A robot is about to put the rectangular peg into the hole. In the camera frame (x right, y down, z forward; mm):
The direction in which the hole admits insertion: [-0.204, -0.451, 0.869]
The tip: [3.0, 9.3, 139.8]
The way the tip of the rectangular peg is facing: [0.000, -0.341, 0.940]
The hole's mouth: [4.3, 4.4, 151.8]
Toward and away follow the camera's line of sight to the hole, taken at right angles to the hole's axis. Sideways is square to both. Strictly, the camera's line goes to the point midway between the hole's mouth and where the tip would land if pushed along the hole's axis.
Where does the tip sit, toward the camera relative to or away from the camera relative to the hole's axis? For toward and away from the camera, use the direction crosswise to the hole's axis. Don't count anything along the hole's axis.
Toward
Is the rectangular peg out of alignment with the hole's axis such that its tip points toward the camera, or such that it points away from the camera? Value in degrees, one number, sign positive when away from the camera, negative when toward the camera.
11
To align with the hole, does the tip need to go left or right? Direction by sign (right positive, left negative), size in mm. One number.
3
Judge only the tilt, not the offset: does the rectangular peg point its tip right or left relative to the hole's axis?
Right
